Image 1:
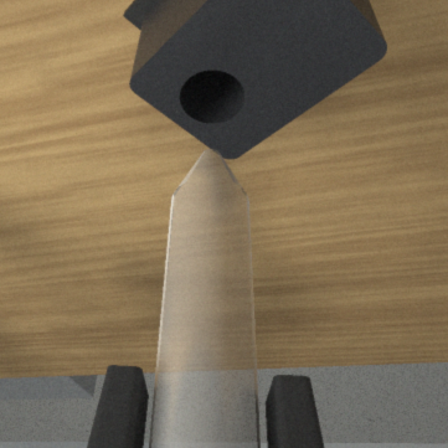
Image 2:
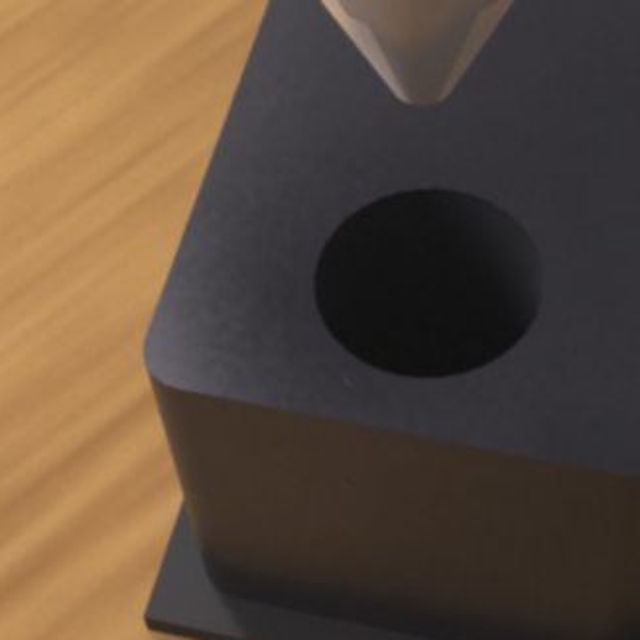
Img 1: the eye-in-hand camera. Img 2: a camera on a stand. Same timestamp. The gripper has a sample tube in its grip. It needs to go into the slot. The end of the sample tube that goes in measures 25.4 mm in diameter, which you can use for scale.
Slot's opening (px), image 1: (212, 98)
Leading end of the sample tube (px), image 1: (211, 155)
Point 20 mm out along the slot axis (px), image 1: (211, 130)
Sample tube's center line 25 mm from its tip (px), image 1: (209, 208)
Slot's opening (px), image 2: (428, 280)
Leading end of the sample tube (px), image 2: (422, 80)
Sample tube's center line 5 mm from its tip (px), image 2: (421, 45)
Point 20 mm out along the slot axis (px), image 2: (424, 171)
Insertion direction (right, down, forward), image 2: [0.05, 0.48, 0.88]
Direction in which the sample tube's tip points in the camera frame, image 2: [0.05, 0.48, 0.88]
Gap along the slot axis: 33.7 mm
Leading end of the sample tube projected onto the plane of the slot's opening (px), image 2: (429, 276)
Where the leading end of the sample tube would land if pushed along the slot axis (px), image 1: (212, 97)
